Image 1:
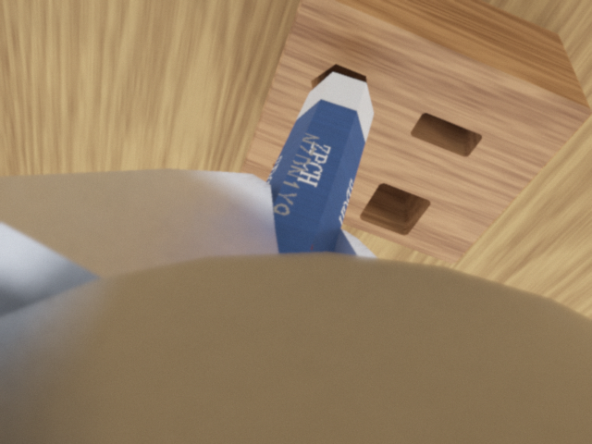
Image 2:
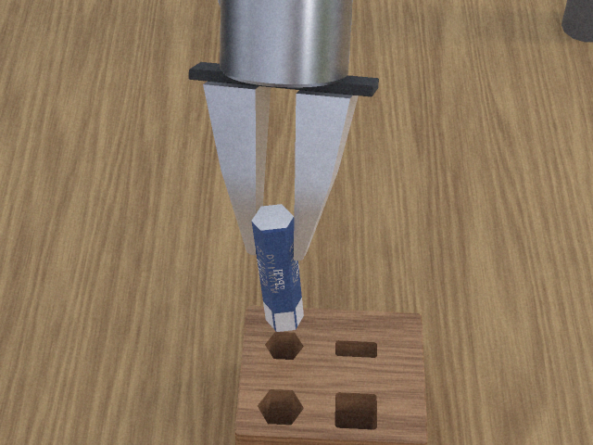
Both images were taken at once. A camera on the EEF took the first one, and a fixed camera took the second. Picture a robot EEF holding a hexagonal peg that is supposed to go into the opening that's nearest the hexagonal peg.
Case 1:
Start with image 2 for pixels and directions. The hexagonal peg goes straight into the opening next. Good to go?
Not yet. Swing the hexagonal peg's tail end 5° right, pivoting on its leading end. Turn it 7° clockwise, as seen from its tail end. Shift the hexagonal peg 7.4 mm towards the camera. Then push it straight in.
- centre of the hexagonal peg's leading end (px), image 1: (341, 103)
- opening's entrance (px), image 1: (340, 93)
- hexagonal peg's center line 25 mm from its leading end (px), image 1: (326, 142)
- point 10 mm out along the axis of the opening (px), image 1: (337, 107)
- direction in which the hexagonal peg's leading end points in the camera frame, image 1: [0.25, -0.66, 0.71]
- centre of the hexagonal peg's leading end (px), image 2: (284, 317)
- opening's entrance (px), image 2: (284, 345)
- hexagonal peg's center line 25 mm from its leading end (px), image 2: (281, 292)
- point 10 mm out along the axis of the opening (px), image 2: (284, 335)
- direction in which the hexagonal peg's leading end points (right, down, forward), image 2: [0.07, 0.67, 0.74]
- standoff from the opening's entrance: 18.7 mm
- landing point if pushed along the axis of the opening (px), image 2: (284, 335)
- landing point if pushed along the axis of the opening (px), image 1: (346, 76)

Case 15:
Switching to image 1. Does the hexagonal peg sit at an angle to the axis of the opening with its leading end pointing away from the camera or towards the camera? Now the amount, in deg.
1° away
